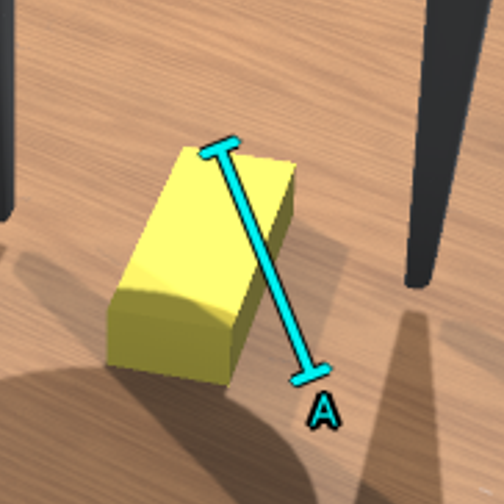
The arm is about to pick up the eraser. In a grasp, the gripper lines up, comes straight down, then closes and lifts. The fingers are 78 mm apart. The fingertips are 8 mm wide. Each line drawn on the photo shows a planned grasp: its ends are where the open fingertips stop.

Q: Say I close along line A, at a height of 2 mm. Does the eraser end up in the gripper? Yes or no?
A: No
